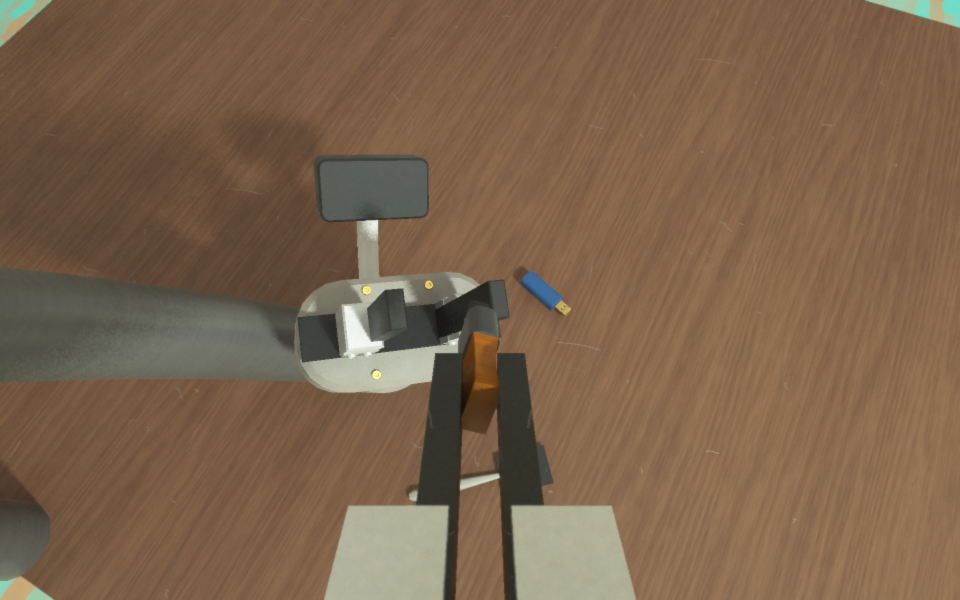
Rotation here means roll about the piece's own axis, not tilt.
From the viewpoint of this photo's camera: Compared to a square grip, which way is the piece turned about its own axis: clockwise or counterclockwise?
clockwise
